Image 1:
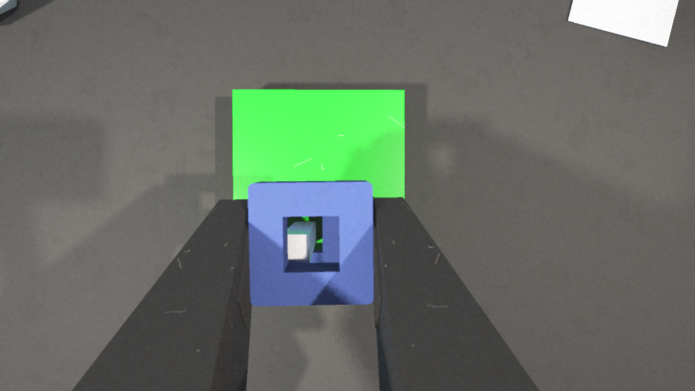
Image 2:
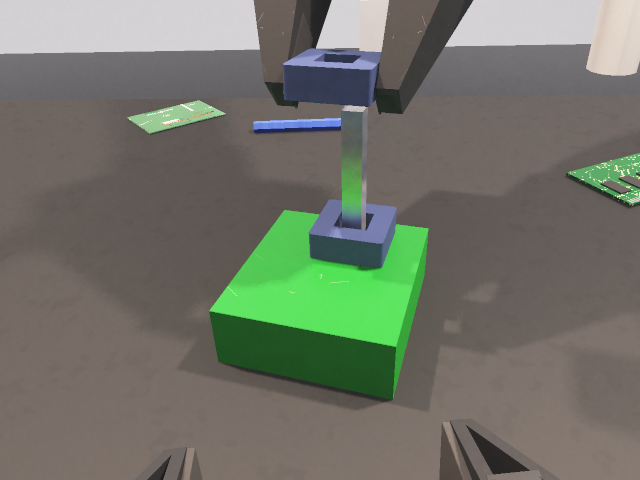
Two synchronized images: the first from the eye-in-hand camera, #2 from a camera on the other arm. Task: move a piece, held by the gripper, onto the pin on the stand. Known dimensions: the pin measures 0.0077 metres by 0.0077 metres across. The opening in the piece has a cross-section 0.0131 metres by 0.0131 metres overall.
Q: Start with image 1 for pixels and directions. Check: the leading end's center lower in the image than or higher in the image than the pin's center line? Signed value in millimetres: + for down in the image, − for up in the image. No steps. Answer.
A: -4
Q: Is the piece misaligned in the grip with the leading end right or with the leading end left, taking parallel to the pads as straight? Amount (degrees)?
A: right, 0.6 degrees
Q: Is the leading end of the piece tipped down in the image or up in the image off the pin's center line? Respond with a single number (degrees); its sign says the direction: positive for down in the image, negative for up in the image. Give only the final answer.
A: -3.1
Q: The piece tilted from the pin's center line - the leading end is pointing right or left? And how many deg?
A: right, 0.6 degrees
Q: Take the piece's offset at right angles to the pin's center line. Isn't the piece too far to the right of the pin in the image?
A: Yes
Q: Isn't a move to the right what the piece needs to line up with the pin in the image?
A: No
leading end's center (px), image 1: (313, 237)
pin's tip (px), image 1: (295, 249)
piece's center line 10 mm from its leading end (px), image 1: (311, 243)
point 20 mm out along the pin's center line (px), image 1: (289, 259)
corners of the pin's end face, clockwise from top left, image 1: (280, 234), (309, 234), (309, 263), (280, 263)
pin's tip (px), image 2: (354, 107)
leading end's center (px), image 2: (337, 92)
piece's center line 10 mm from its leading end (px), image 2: (337, 62)
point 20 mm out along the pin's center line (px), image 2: (354, 48)
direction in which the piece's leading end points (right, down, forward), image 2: [0.01, 0.87, 0.49]
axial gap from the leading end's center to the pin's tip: 6 mm
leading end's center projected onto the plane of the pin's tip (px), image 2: (337, 110)
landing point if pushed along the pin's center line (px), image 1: (314, 235)
